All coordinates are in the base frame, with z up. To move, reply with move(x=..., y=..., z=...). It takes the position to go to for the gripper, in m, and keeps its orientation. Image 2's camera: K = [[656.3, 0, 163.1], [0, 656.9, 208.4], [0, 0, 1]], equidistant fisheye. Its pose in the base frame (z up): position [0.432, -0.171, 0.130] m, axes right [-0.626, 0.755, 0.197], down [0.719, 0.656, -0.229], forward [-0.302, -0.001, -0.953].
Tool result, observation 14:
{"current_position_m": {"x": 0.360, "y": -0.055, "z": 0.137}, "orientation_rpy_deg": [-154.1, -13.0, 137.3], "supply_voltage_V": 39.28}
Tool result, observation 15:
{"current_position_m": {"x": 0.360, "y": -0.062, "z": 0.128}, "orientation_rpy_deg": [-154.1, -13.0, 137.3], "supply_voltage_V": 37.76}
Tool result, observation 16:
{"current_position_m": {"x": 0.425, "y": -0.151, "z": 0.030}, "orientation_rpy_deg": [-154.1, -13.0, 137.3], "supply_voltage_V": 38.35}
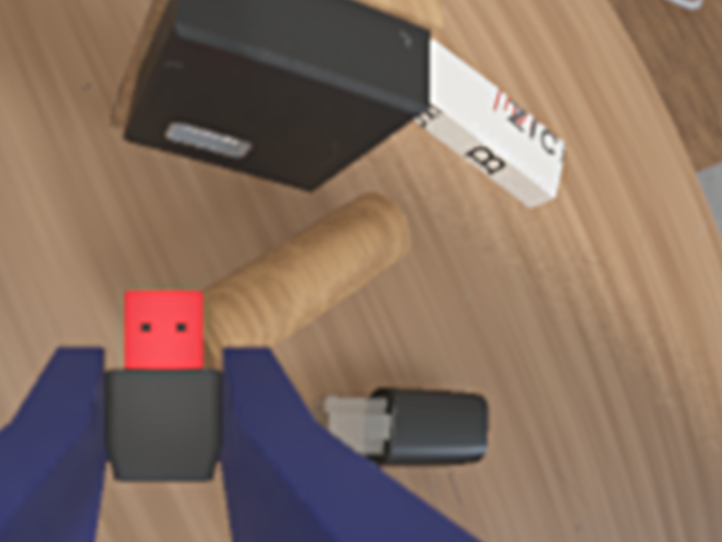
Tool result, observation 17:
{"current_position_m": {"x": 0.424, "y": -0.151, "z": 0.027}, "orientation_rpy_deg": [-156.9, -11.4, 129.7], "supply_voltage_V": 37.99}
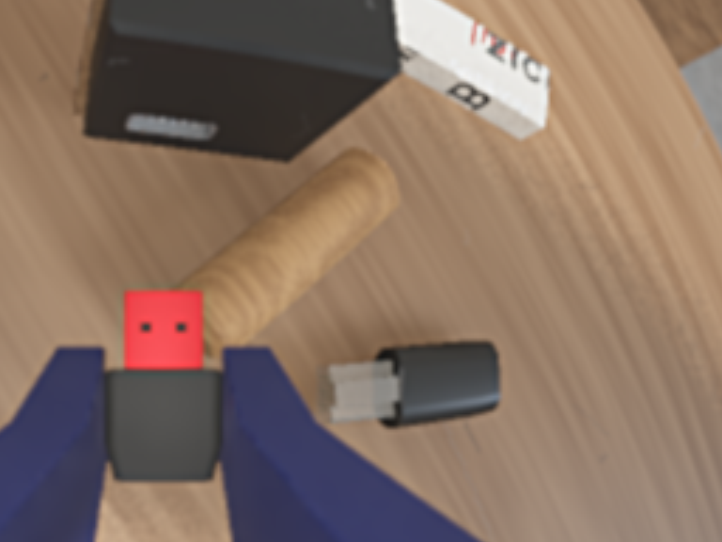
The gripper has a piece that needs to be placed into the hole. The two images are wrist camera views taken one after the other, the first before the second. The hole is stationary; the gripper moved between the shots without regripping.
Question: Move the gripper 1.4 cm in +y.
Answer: move(x=0.424, y=-0.137, z=0.027)
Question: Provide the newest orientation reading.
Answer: [-156.9, -11.4, 129.7]
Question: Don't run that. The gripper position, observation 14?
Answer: {"x": 0.360, "y": -0.055, "z": 0.137}
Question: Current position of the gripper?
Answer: {"x": 0.424, "y": -0.151, "z": 0.027}
